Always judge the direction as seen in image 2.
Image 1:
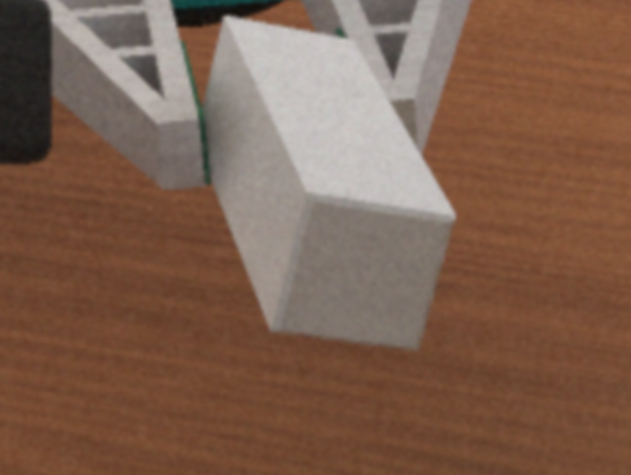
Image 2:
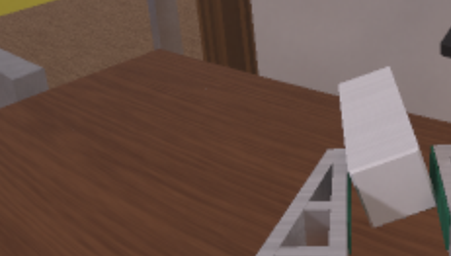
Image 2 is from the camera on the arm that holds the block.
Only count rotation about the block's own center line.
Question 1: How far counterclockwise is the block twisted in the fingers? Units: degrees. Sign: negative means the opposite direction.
18
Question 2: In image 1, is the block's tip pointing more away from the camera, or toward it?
toward
